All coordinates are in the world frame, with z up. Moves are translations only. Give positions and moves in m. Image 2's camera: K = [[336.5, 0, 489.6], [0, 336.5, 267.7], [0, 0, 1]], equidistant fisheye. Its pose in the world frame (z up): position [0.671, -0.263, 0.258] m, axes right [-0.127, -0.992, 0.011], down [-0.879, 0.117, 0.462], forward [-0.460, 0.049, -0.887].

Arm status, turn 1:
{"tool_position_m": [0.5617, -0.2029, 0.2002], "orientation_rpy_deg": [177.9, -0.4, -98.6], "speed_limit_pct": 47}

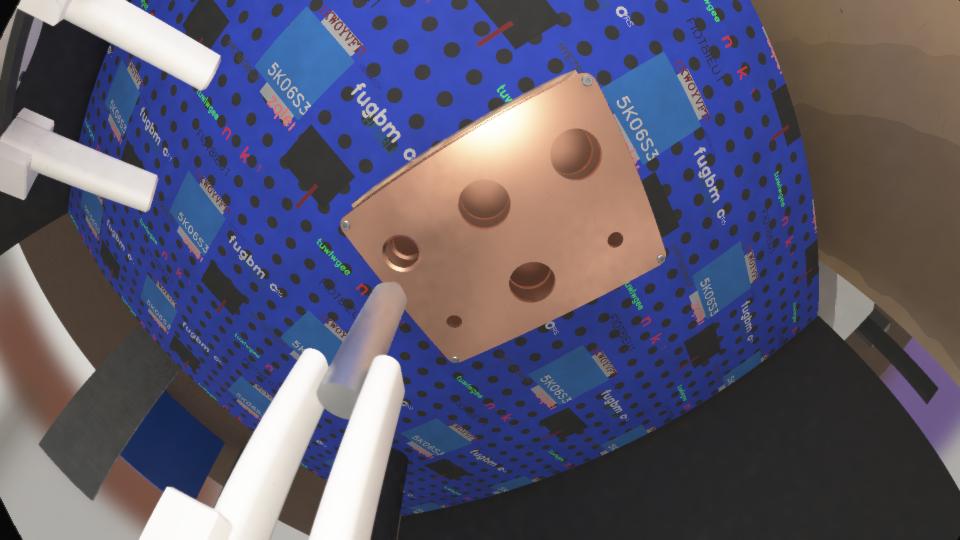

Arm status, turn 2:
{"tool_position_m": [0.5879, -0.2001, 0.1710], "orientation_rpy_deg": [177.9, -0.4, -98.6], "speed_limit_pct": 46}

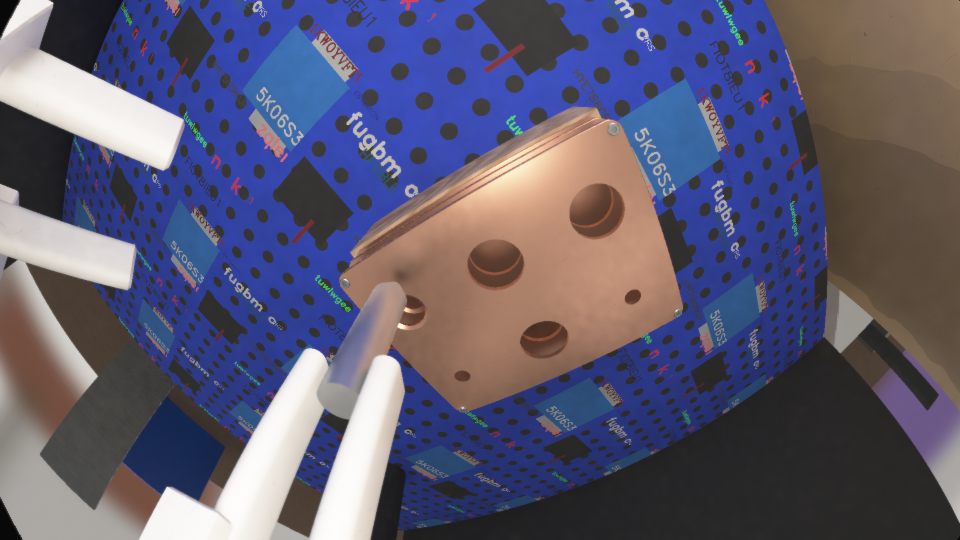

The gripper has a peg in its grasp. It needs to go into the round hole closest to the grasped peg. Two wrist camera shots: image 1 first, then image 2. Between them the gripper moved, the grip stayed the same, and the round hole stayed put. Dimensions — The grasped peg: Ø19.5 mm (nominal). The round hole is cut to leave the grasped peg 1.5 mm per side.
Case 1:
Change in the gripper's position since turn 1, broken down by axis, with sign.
[0.0262, 0.0028, -0.0292]

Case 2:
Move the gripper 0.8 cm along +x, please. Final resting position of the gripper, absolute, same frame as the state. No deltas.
[0.5959, -0.2001, 0.1710]

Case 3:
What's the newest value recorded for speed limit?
46%
